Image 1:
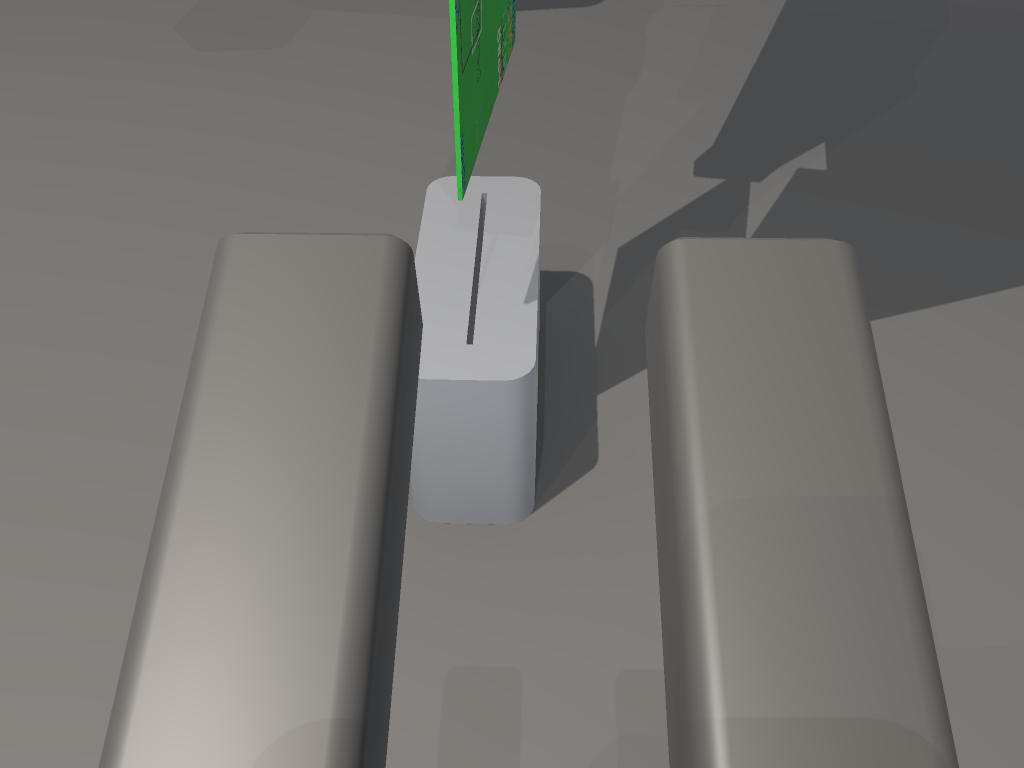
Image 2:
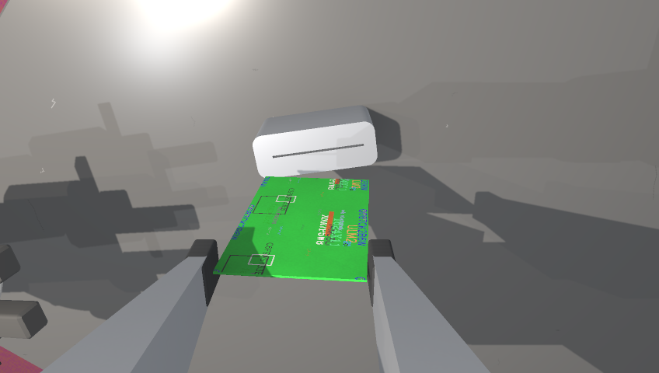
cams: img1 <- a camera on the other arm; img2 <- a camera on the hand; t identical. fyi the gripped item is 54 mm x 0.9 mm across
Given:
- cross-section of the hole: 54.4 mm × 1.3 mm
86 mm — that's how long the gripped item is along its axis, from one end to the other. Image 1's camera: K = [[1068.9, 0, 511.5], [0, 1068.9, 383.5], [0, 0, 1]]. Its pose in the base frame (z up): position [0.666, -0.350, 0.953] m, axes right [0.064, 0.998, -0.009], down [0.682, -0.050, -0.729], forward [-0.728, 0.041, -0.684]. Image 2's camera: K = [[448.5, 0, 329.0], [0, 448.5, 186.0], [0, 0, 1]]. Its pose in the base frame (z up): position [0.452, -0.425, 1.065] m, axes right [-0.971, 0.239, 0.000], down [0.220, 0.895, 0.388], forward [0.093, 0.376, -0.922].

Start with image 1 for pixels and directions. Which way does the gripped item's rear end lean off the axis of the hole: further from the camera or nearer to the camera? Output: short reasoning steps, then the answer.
If it were straight, the gripped item would be seen about 61° from end-on
It's seen about 56° from end-on
Its rear end leans 61 - 56 = 5° nearer to the camera, so its tip points further from the camera
=> Nearer
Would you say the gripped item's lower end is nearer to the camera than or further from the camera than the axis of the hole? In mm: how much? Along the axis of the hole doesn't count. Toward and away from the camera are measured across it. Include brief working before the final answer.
Image 1: tip at (489, 114), hole at (477, 262)
Image 2: tip at (317, 178), hole at (317, 150)
Let g be the gap along the axis, d the offset away from image 1's camera, and s the offset to the right in image 1
s ≈ 3.3 mm
In image 1 it looks 28.4 mm out along the axis: 0.8 g + 0.6 d - 0.01 s = 28.4
In image 2 it looks 0.6 mm across the axis (right is positive): 0.96 d + 0.29 s = 0.6
Solving: g = 35.8 mm, d = -0.4 mm
=> Nearer, 0.4 mm
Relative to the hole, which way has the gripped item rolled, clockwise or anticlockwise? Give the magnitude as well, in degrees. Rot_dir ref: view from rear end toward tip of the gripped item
Clockwise, 8 degrees
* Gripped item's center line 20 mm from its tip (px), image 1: (487, 19)
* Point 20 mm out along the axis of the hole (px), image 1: (474, 183)
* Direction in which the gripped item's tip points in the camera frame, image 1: [0.00, 0.66, 0.75]
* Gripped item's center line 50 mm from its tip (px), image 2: (303, 226)
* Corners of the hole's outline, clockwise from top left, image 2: (274, 155), (362, 143), (362, 146), (274, 157)
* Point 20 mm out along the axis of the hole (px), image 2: (317, 162)
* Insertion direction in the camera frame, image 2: [0.00, -0.39, 0.92]
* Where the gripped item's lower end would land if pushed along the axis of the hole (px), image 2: (318, 156)
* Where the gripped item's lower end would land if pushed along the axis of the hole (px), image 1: (493, 262)
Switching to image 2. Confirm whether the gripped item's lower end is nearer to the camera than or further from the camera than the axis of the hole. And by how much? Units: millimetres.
Further, 3.3 mm
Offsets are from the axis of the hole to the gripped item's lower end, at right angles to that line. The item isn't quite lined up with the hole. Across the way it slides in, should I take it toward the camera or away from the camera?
toward
